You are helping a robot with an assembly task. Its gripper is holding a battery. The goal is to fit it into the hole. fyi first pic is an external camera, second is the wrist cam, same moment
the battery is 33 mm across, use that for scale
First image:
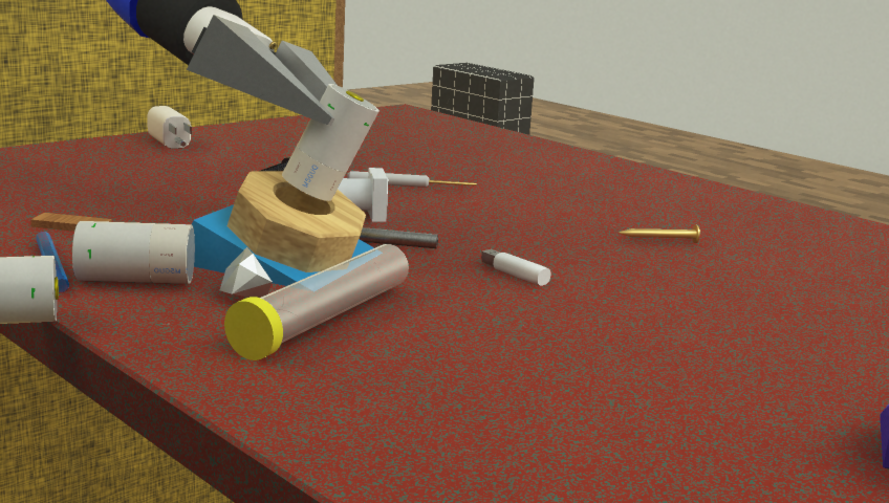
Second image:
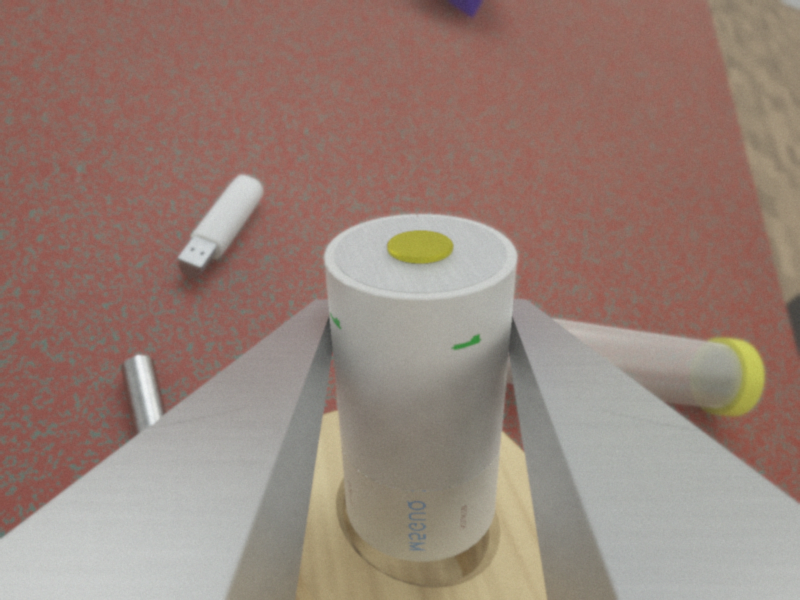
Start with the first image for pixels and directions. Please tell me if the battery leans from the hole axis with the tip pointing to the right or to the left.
left

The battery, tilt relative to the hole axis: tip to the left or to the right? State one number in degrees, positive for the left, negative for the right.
8.0
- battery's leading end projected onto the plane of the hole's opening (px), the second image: [414, 517]
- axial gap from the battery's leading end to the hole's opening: 6.2 mm
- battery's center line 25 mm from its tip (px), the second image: [420, 411]
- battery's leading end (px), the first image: [306, 187]
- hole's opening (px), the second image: [419, 511]
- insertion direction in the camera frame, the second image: [-0.22, 0.84, 0.49]
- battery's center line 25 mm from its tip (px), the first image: [325, 150]
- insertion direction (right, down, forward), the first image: [-0.36, 0.84, 0.40]

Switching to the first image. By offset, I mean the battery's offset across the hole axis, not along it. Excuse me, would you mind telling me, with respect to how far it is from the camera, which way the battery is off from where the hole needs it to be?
Too far from the camera

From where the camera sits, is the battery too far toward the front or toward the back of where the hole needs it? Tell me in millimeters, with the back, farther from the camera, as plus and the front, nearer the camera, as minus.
+2.1 mm
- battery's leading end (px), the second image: [420, 498]
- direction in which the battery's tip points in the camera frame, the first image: [-0.48, 0.85, 0.21]
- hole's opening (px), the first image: [304, 198]

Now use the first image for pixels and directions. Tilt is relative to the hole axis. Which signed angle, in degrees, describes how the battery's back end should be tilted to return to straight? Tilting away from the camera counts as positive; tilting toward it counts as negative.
-10.9°

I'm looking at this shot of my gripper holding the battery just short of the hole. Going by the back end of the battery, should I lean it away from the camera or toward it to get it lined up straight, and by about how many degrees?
Toward the camera, 10.9°
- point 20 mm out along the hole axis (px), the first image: [314, 168]

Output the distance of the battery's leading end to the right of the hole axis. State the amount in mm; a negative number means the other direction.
-0.8

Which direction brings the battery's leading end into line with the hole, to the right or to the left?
right
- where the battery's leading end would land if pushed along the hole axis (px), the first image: [303, 196]
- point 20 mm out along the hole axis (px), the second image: [440, 447]

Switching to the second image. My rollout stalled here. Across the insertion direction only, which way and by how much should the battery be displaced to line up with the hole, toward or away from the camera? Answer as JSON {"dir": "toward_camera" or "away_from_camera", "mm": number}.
{"dir": "away_from_camera", "mm": 2.2}

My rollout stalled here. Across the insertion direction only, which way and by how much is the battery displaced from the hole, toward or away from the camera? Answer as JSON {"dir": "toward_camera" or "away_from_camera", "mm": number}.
{"dir": "toward_camera", "mm": 2.2}
